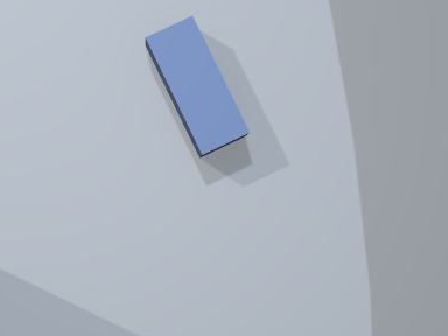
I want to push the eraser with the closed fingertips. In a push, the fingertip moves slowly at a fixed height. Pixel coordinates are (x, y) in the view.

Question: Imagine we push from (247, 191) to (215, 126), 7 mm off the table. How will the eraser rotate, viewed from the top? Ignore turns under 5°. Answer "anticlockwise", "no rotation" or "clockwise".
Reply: no rotation
